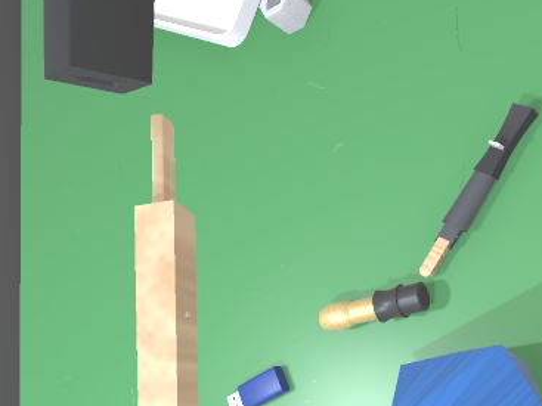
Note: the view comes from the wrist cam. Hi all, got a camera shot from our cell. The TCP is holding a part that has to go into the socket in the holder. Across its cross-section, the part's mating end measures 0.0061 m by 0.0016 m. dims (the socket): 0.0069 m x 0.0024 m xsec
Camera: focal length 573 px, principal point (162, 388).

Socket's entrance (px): (98, 81)
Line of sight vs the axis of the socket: 77°
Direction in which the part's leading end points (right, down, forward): [-0.02, -1.00, 0.00]
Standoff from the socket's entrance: 4.3 mm
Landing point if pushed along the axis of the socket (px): (165, 91)
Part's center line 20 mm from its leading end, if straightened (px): (159, 252)
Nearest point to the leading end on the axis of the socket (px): (98, 112)
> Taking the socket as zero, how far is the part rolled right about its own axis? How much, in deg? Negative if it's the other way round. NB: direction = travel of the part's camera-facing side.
32
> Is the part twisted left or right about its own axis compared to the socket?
Right
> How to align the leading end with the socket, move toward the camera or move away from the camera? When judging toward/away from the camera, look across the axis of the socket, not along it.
Toward
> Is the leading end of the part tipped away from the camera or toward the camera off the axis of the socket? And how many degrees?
15° away
